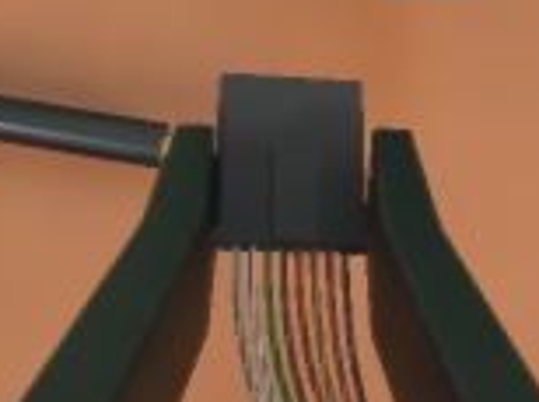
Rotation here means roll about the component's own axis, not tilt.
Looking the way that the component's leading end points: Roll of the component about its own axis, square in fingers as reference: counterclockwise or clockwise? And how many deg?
Clockwise, 10°
